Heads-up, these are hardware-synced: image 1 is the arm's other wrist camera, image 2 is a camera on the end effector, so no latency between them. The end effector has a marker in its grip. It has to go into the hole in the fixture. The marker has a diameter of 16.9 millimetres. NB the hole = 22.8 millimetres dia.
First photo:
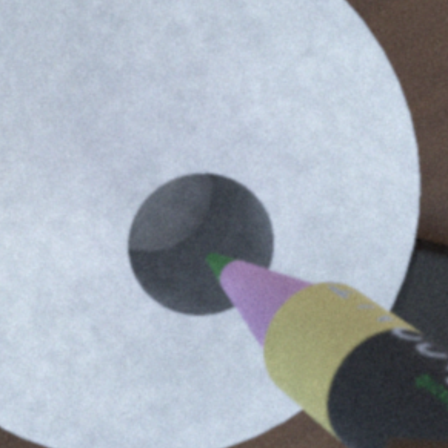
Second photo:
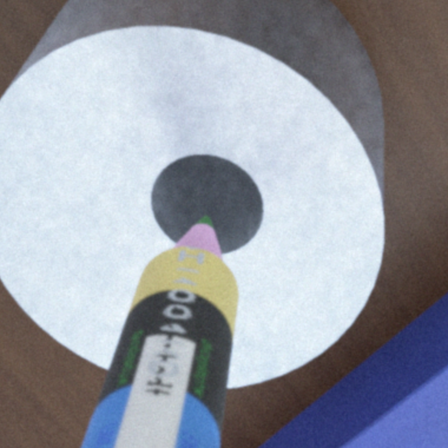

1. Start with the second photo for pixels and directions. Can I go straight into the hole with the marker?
Not yet. Swing the marker's tail end 10° further from the camera, pivoting on its leading end. Then push it straight in.
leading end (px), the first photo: (211, 258)
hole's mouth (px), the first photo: (202, 245)
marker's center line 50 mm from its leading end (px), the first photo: (378, 385)
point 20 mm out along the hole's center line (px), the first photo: (238, 283)
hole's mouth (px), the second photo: (207, 206)
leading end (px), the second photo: (206, 220)
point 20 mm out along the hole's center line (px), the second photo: (193, 259)
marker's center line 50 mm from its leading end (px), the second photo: (179, 334)
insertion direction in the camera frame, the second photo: [0.04, -0.66, 0.75]
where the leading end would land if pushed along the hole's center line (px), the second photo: (209, 206)
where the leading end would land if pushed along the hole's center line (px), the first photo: (202, 248)
